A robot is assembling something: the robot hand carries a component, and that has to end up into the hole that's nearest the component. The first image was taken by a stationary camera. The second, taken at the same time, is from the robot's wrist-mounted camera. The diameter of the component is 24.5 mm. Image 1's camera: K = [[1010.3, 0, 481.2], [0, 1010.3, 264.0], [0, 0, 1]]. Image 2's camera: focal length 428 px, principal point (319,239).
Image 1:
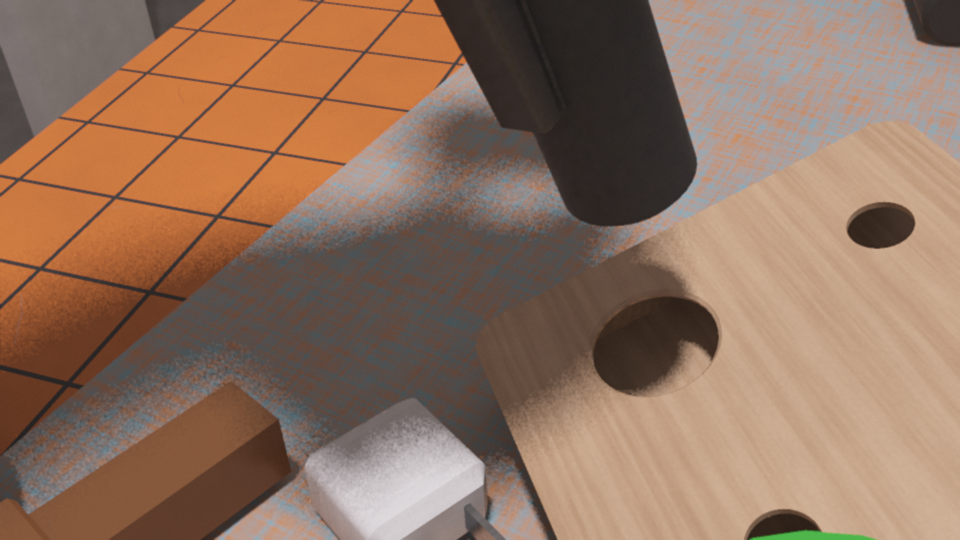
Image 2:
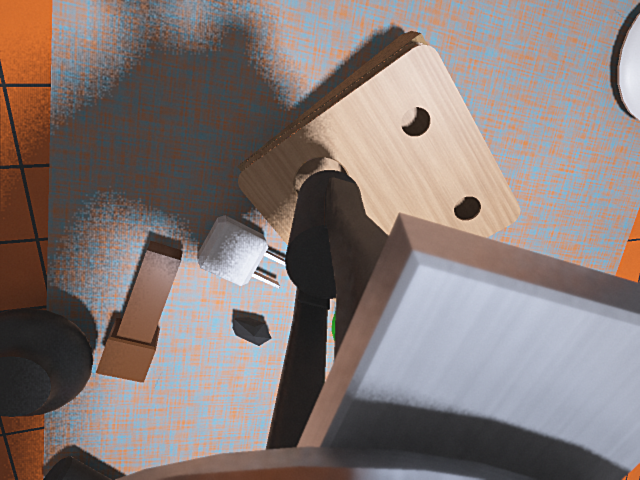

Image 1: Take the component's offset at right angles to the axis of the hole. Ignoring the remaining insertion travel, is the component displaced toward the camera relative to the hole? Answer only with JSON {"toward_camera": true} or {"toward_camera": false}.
{"toward_camera": false}

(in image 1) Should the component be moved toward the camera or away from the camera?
toward the camera

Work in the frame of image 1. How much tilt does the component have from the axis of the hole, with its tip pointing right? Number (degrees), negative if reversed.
0.5

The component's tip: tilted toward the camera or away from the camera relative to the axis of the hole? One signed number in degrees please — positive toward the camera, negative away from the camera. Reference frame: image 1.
0.8

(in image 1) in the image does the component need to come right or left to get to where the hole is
left

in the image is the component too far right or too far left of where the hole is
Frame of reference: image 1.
too far right

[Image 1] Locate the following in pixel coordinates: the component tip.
(631,184)

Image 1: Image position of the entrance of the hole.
(653,341)

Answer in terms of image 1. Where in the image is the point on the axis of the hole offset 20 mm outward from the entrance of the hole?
(627,275)

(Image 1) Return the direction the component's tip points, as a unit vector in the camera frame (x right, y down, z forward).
[0.36, 0.67, 0.65]

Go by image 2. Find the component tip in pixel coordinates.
(329,198)

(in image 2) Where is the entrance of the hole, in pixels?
(321,184)

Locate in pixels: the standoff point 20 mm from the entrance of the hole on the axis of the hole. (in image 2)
(321,200)

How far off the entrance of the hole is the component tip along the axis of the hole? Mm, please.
35.6 mm

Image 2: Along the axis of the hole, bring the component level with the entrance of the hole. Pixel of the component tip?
(329,168)

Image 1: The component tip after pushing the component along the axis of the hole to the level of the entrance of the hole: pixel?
(676,310)

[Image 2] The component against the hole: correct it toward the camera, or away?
away

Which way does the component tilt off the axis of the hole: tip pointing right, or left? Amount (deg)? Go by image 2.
Right, 0.8°
